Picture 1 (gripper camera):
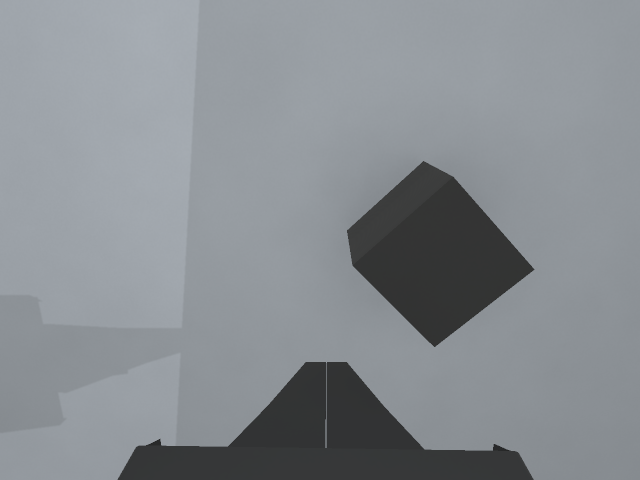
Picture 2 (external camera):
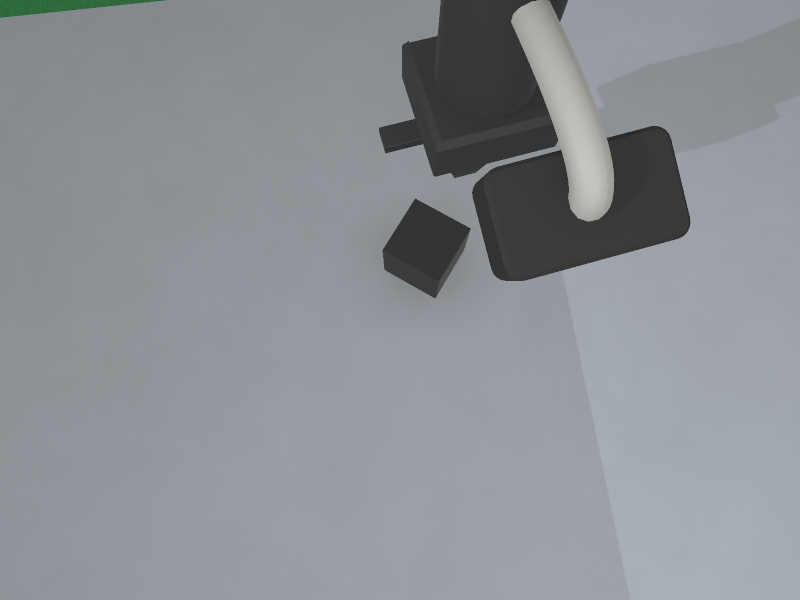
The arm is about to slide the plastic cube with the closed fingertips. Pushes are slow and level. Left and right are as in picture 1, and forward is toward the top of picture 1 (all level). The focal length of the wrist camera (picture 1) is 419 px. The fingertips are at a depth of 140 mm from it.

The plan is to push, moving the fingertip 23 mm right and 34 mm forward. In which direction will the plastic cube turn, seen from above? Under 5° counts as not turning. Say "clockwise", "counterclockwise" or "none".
clockwise

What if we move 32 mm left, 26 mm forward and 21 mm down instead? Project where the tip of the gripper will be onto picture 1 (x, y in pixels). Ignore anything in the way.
(240, 271)

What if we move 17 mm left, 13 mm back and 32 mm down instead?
(284, 349)

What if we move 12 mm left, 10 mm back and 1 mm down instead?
(290, 389)
